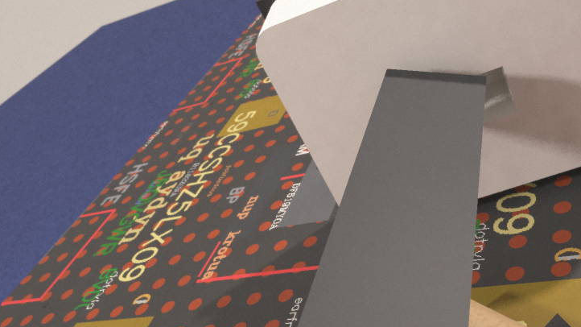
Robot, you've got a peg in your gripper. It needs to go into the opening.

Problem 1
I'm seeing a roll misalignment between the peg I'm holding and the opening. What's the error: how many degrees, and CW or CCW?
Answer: 22° CW
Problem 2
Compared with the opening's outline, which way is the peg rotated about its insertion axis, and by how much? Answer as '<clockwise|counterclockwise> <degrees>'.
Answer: clockwise 22
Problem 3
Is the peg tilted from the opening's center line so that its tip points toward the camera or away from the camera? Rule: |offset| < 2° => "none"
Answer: none
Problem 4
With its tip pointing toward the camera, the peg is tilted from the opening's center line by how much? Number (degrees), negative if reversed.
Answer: 1
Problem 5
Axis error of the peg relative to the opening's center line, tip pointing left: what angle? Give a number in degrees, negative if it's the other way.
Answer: -10
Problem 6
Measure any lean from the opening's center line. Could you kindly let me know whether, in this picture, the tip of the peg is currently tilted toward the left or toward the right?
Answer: The tip is tilted toward the right.
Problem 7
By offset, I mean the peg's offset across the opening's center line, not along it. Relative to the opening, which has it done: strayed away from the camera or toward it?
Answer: toward
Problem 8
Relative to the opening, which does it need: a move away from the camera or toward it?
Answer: away
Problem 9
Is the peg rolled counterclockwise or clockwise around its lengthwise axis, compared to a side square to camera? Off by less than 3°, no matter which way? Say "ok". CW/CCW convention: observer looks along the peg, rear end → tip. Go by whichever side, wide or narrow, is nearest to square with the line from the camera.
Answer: counterclockwise
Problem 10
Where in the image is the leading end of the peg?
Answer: [435, 95]
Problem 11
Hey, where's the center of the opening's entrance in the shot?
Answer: [463, 105]
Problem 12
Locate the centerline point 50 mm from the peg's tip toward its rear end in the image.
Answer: [418, 176]
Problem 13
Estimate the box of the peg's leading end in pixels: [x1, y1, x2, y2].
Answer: [386, 68, 486, 121]
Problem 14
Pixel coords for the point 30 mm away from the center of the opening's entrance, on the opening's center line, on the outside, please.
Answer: [472, 145]
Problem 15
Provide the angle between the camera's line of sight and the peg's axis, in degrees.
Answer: 30°
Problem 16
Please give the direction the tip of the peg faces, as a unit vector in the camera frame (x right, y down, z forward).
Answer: [0.17, -0.59, 0.79]
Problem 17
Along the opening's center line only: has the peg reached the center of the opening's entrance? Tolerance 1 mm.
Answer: no
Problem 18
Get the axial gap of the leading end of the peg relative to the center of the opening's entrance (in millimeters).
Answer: 10.2 mm
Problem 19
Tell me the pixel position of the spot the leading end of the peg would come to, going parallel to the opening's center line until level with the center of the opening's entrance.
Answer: [433, 83]
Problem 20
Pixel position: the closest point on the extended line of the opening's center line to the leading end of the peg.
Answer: [465, 118]
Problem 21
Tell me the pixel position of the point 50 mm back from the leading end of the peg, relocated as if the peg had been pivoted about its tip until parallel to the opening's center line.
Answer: [446, 170]
